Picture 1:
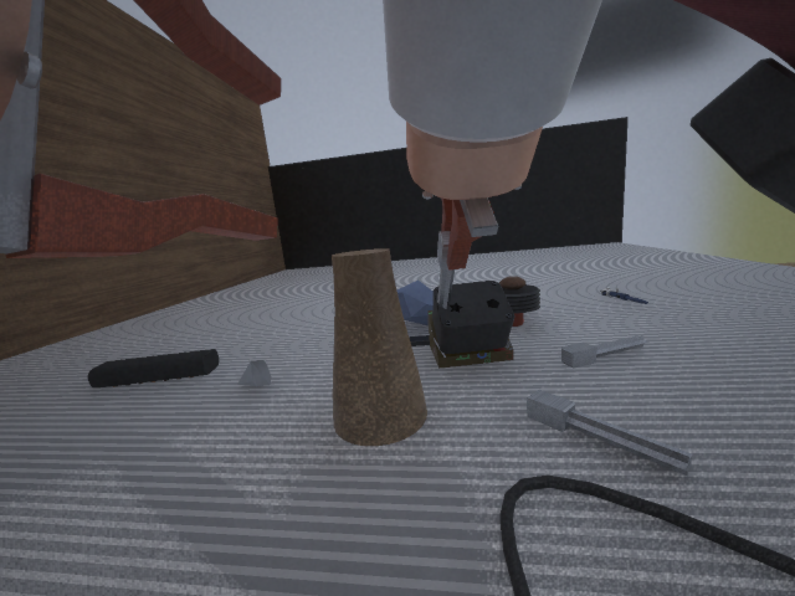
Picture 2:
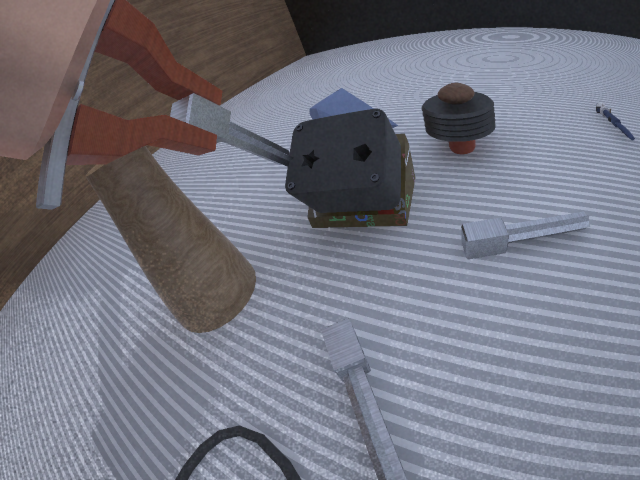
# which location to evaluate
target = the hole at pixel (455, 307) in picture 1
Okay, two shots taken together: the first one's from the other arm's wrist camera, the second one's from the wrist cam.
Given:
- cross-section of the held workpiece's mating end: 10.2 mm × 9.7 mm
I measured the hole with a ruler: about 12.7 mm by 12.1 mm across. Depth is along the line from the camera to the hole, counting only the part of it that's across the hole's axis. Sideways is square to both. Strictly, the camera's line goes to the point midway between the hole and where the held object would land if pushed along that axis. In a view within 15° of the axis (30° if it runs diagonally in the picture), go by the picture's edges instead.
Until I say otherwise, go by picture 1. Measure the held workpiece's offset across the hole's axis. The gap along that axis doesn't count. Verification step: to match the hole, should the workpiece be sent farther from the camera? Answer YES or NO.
YES
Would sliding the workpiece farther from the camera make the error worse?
No
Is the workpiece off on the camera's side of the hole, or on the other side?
the camera's side
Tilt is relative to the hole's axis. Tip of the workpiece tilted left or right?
Left
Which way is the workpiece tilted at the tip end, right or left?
Left
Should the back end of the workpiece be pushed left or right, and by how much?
Left, 2°
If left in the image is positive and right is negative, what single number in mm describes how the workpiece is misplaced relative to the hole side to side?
+10.4 mm
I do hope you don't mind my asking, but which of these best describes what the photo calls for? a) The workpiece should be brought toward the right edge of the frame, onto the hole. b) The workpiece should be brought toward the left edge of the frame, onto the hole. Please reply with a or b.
a
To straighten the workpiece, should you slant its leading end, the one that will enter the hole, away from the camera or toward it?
toward
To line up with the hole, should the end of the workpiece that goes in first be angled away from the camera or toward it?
toward
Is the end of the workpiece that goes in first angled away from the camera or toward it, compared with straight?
away
